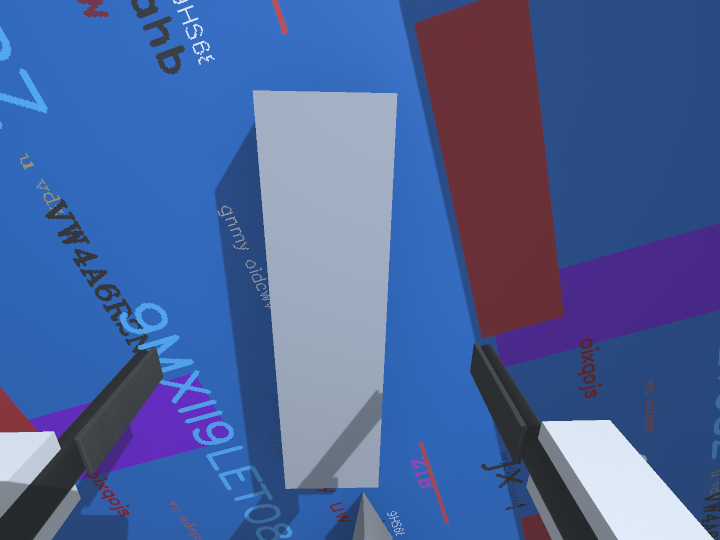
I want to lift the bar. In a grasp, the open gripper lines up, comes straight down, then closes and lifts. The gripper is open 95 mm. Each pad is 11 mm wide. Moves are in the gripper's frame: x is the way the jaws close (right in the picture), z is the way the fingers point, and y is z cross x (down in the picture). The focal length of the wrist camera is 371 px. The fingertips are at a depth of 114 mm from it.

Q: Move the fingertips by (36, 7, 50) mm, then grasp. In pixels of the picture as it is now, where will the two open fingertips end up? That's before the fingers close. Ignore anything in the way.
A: (301, 305) and (516, 302)

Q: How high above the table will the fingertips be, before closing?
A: 7 mm

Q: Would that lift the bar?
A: No.
